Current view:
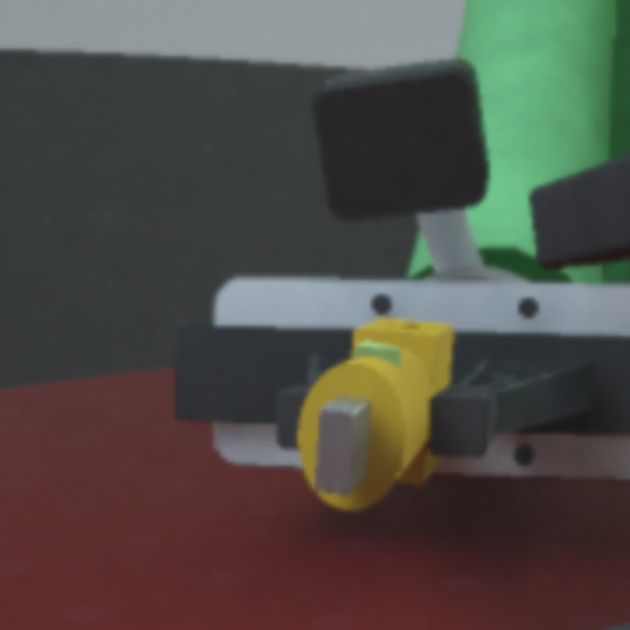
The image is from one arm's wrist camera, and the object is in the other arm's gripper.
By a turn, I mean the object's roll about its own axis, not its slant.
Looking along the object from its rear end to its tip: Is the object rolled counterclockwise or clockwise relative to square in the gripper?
Counterclockwise
